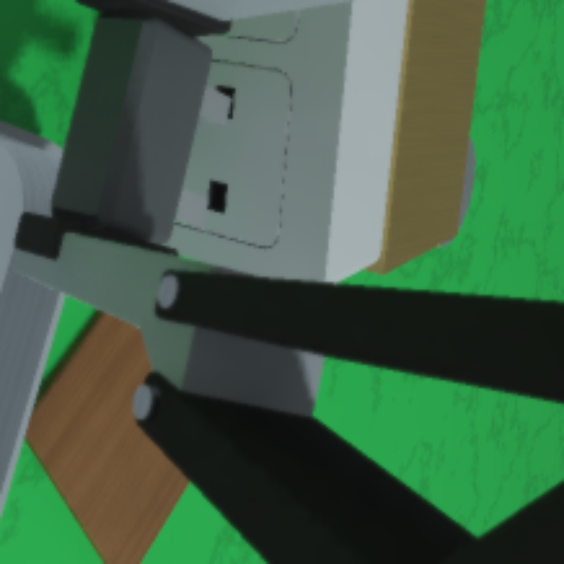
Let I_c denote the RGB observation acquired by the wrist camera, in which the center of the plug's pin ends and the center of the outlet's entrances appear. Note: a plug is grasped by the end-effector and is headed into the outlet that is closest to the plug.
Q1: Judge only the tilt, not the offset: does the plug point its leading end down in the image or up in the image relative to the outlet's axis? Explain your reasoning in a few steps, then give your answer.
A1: Leading end at [210, 161]
30 mm back along its center line: [132, 128]
If it were straight, that would be at [125, 185]
The difference has a component of 52.5 px up in the image
At about 5.16 px/mm, that's 52.5 / 5.16 = 10.2 mm
Its rear end leans asin(10.2 / 30) = 20° that way, so its leading end points down in the image
Final answer: Down

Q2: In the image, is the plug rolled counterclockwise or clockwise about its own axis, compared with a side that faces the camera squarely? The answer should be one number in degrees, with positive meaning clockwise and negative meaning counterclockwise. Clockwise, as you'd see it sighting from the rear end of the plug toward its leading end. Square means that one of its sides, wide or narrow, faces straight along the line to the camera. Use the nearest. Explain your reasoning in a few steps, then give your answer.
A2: Across its leading end, its midline runs from [195, 225] to [224, 98]
Square to the camera, that would run from [184, 221] to [236, 101]
So it's rolled about 12° counterclockwise
Final answer: -12

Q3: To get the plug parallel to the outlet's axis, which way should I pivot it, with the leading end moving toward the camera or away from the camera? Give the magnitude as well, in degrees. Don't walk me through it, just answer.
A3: 8° toward

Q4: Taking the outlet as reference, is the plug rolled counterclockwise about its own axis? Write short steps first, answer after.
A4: Across its leading end, its midline runs from [195, 225] to [224, 98]
Matched to the outlet, that would run from [192, 224] to [227, 98]
So it's rolled about 3° counterclockwise
Final answer: Yes

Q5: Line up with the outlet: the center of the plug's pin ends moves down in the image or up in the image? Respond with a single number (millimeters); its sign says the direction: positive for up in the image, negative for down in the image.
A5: 1.9

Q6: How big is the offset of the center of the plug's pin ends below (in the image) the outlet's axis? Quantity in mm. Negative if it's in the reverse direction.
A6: 1.9

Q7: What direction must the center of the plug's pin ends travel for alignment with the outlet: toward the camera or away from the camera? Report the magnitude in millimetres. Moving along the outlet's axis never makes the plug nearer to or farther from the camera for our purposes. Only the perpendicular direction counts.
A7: 3.8 mm away

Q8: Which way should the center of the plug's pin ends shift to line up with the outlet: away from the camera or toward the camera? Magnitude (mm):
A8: 3.8 mm away
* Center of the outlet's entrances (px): [221, 149]
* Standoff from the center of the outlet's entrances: 11.0 mm
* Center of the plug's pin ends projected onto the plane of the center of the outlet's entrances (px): [237, 154]
